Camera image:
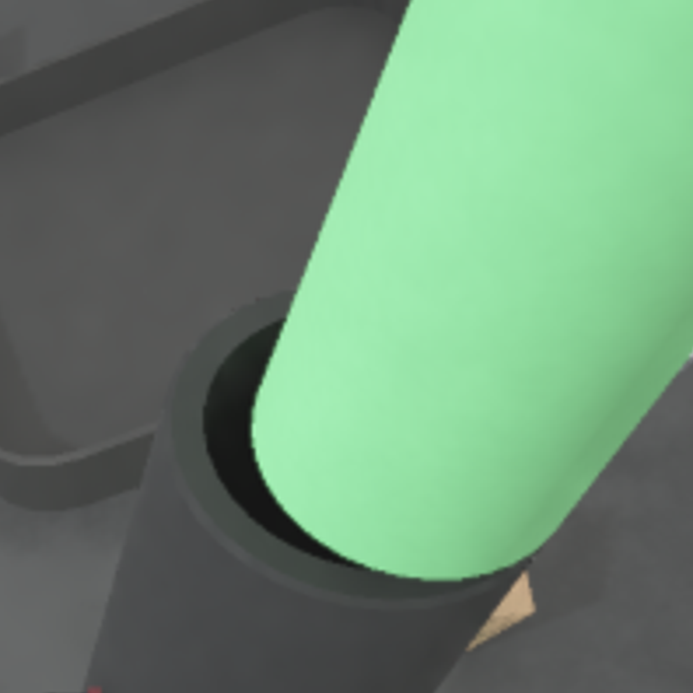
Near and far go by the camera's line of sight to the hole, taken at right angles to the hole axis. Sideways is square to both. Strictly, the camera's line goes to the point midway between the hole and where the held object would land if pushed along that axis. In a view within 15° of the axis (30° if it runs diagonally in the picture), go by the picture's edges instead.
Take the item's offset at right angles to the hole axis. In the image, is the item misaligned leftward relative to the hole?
No
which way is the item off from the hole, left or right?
right
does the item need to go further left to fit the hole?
yes
